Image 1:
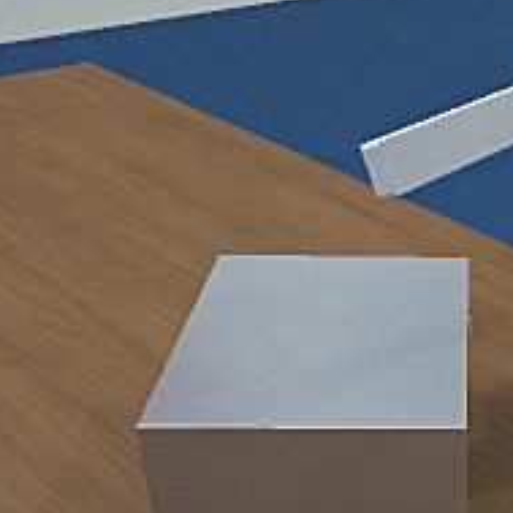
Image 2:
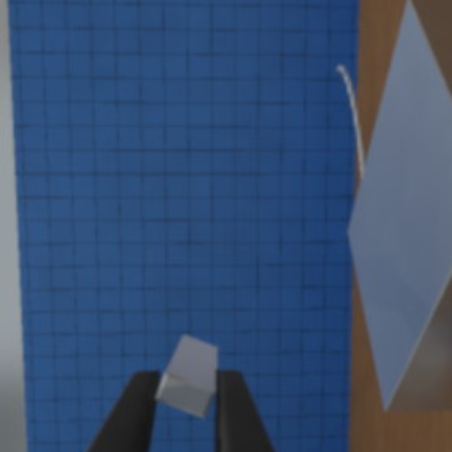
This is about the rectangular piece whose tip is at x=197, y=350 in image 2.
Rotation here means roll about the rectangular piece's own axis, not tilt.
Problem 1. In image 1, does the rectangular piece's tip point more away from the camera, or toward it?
Toward
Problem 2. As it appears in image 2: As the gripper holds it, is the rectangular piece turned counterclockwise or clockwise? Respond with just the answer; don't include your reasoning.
Clockwise
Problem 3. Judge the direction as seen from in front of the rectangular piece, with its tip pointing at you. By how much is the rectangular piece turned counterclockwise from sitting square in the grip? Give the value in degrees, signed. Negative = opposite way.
22
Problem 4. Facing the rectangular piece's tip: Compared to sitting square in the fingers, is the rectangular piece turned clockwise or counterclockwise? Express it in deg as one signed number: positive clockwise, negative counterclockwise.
-22
